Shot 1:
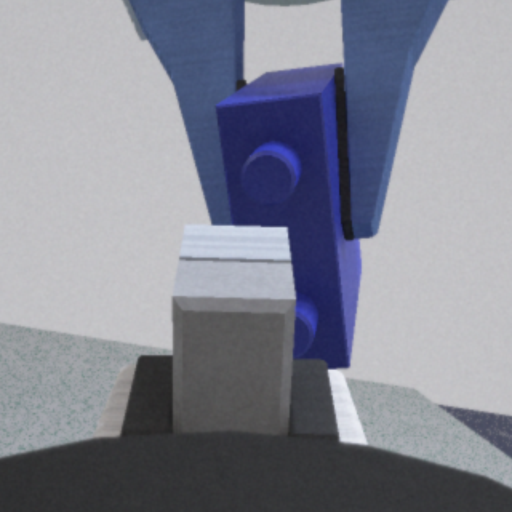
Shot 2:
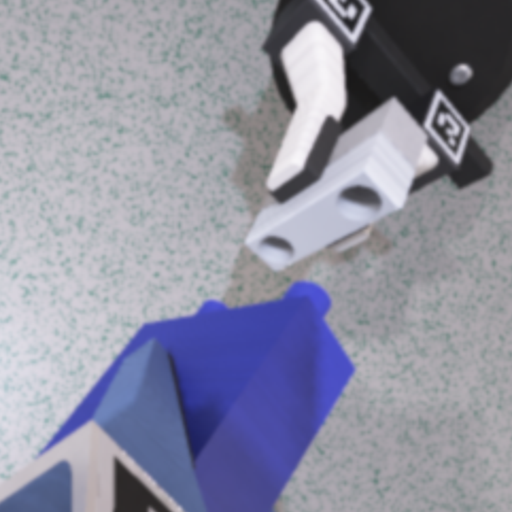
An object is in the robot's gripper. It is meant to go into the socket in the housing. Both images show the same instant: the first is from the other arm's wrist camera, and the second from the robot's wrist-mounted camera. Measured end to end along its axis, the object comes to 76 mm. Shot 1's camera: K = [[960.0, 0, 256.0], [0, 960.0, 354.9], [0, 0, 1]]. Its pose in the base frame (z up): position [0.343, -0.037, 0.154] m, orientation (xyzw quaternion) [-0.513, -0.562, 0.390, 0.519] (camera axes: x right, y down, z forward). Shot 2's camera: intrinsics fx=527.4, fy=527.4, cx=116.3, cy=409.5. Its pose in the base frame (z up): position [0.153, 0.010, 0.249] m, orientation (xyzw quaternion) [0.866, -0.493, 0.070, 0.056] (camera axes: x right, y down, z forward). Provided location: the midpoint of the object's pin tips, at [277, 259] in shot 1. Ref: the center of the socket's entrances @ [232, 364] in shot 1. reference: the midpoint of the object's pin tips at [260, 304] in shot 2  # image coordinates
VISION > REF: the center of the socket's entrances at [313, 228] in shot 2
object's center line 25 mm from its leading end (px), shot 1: [293, 223]
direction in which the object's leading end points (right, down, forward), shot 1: [-0.13, 0.36, -0.92]
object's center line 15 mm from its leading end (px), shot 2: [223, 356]
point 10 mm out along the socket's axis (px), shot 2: [300, 259]
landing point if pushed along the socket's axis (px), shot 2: [306, 203]
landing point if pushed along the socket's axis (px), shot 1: [284, 341]

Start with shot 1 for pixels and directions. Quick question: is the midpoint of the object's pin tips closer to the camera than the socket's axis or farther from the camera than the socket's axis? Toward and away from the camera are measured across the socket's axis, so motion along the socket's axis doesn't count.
closer

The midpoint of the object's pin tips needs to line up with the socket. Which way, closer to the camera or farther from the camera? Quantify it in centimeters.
0.30 cm farther

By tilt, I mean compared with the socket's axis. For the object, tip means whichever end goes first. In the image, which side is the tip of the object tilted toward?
Left

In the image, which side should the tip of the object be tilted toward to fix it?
Right

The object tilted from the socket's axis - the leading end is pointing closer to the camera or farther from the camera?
closer

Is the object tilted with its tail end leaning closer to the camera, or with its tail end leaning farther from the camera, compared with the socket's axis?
farther

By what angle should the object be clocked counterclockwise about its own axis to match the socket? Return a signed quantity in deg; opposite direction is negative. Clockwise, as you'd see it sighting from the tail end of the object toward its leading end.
10

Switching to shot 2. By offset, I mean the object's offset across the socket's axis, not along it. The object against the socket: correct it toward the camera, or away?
away

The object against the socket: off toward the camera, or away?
toward the camera
